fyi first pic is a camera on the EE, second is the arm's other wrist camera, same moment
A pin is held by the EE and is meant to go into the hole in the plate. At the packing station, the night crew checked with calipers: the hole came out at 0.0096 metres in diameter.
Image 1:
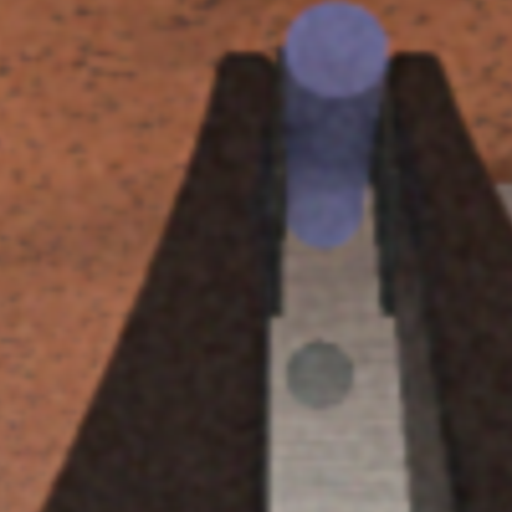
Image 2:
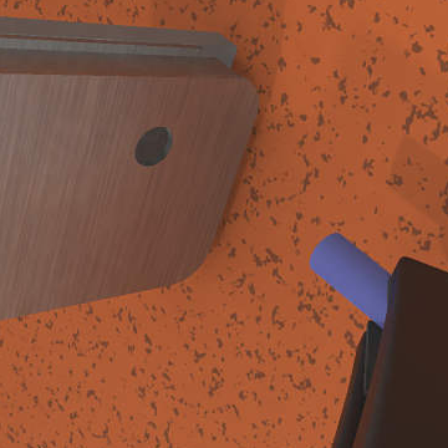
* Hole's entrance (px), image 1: [319, 375]
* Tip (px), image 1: [323, 210]
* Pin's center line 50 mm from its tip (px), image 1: [336, 50]
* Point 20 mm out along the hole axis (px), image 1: [323, 344]
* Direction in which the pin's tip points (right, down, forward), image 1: [0.00, 0.35, 0.94]
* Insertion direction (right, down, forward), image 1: [0.00, 0.35, 0.94]
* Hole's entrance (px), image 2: [154, 146]
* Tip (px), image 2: [326, 252]
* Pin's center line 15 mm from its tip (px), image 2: [378, 294]
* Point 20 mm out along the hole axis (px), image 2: [213, 196]
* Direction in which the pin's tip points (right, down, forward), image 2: [-0.71, -0.58, 0.40]
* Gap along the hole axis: 43.1 mm
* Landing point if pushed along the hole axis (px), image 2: [194, 143]
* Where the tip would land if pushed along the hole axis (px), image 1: [316, 297]

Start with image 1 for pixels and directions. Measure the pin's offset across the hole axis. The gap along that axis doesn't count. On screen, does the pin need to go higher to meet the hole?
No

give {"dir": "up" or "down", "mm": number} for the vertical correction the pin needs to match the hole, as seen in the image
{"dir": "down", "mm": 11.1}

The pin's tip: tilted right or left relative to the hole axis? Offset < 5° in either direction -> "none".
none
